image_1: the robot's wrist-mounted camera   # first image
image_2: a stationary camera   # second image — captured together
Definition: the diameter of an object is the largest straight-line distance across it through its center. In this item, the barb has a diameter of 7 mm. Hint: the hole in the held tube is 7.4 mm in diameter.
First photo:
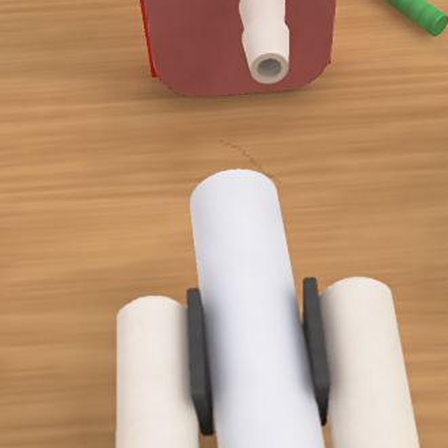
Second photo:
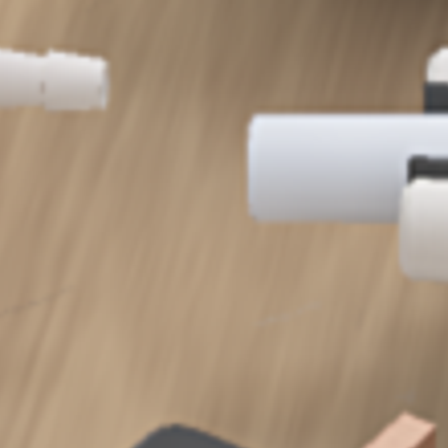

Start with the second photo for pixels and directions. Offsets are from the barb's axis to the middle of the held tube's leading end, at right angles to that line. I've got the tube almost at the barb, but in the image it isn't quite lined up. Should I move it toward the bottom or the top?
top
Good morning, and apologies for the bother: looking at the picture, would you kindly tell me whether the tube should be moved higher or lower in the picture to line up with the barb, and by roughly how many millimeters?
Higher, by 9 mm
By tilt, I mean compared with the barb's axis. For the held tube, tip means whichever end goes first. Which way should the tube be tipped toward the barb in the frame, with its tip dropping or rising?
rising
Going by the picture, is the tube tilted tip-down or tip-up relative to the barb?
tip-down
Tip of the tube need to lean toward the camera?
No
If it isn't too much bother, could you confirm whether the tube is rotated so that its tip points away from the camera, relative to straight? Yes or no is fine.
No
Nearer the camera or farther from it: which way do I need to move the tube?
Farther from it.
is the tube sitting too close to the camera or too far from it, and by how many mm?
too close to the camera, 2 mm
